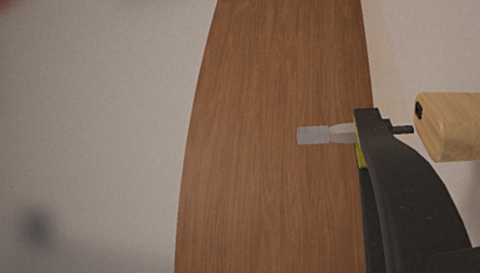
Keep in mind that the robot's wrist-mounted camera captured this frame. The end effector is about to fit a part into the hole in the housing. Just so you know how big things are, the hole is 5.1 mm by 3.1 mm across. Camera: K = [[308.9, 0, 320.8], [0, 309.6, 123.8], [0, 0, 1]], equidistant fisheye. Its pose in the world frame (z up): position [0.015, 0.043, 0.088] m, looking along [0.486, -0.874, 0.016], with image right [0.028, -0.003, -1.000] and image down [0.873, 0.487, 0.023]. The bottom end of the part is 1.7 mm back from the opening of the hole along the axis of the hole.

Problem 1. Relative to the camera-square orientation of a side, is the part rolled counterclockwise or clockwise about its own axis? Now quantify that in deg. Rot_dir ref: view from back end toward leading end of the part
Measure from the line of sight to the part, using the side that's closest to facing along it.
Unclear from this view: somewhere between 43° clockwise and 10° counterclockwise. I'd look again from closer, or from another side.
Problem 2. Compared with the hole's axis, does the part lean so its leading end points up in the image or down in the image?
up
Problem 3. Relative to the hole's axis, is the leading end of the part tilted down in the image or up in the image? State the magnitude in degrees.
up, 2°
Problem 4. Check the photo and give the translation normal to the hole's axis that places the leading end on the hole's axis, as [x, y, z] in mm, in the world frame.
[-9.3, -2.5, 0.0]
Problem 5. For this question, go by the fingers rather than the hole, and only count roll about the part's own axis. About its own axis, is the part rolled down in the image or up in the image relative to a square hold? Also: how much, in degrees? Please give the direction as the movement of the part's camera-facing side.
Hard to tell from this view: probably between 38° up and 15° down. A closer look or another angle would help.
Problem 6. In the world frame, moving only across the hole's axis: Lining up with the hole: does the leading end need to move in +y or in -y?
-y
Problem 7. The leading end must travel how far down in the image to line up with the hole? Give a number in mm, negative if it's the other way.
-9.3
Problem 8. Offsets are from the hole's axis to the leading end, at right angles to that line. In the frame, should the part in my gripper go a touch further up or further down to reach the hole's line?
up
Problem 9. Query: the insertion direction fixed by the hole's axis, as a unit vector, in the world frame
[0.00, 0.00, -1.00]
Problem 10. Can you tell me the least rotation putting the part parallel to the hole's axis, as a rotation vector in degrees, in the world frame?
[0, -2, 0]
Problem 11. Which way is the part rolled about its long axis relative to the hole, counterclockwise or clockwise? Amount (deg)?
Hard to tell from this view: somewhere between 6° clockwise and 46° counterclockwise. I'd look again from closer, or from another side.
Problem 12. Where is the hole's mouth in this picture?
(417, 110)
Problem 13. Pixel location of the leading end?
(413, 129)
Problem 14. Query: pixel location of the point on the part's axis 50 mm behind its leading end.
(313, 134)
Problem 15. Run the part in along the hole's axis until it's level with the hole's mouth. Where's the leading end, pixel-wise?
(416, 129)
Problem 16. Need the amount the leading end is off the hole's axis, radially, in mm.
9.6 mm
